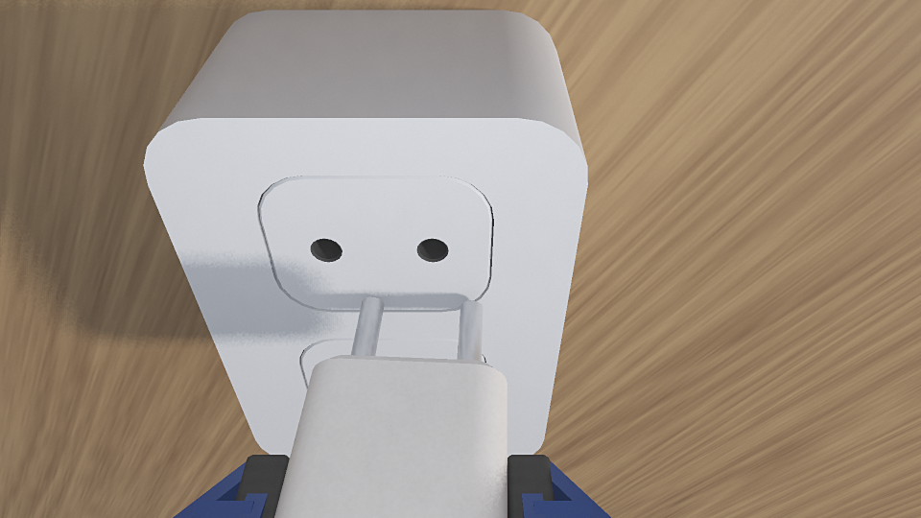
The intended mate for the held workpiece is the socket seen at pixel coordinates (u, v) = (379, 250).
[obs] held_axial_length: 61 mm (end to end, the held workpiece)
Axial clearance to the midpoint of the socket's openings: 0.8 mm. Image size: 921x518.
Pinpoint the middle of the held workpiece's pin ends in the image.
[422, 304]

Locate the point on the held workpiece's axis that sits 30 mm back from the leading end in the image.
[404, 449]

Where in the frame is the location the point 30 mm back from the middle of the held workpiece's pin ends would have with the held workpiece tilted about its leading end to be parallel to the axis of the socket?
[413, 444]

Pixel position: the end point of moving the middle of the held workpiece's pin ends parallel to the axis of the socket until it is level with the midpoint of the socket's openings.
[422, 301]

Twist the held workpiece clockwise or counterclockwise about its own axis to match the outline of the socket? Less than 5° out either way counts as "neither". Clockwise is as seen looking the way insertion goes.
neither

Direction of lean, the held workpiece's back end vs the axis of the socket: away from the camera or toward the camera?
Away

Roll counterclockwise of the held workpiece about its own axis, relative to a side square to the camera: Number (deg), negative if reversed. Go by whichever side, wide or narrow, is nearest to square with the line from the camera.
7.0

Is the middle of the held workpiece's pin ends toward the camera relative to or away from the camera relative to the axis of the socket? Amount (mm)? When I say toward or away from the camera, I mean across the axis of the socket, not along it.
Away, 12.1 mm

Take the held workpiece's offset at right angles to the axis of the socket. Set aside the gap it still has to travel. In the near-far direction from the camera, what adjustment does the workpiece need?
Move it nearer the camera.
